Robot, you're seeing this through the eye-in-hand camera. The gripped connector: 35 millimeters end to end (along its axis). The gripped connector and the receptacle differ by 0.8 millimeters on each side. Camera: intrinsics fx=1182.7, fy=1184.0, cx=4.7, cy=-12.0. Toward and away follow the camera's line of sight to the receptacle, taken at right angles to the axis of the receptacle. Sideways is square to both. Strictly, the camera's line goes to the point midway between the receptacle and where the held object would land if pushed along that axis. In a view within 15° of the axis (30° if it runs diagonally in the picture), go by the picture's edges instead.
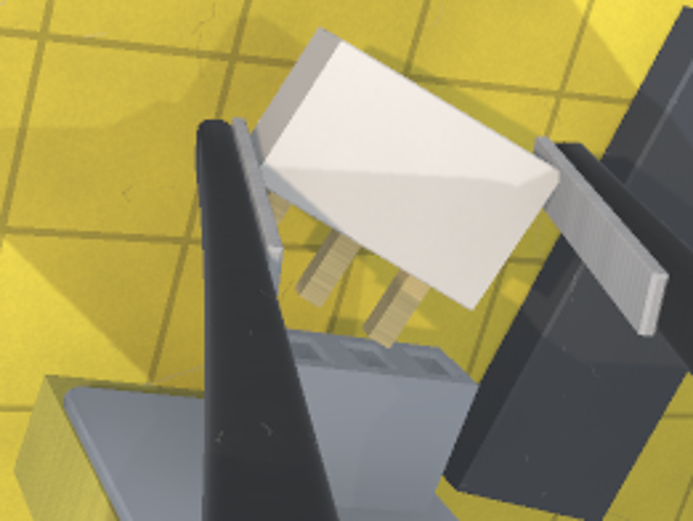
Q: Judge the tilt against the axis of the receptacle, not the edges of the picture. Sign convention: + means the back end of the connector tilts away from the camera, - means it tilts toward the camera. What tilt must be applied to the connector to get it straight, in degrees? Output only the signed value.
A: -11
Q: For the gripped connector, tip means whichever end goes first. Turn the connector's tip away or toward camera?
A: away
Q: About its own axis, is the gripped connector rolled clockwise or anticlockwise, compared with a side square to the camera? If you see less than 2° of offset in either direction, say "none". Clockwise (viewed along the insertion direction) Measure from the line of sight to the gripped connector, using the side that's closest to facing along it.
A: Anticlockwise
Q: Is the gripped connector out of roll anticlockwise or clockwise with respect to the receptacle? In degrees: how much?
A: 19° clockwise
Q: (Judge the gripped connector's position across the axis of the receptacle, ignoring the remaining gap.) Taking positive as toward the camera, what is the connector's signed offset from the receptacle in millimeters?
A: +10 mm
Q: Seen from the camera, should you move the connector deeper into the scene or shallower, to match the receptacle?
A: Deeper
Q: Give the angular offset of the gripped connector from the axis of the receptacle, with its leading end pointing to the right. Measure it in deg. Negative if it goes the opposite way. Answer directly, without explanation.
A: -12
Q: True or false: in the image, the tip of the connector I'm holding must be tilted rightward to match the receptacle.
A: True
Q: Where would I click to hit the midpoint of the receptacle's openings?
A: x=369, y=355
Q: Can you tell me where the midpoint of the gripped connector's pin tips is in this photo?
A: x=307, y=297
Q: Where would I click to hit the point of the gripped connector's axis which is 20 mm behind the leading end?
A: x=380, y=185
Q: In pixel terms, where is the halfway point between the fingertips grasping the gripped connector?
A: x=385, y=151
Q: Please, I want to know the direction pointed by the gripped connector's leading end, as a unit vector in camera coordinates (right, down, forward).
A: [-0.51, 0.85, 0.10]
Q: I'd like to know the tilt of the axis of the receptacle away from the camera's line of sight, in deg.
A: 67
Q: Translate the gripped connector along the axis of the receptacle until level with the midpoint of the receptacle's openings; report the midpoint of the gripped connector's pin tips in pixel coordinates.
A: x=288, y=348
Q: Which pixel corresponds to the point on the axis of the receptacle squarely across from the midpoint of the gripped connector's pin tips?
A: x=388, y=306
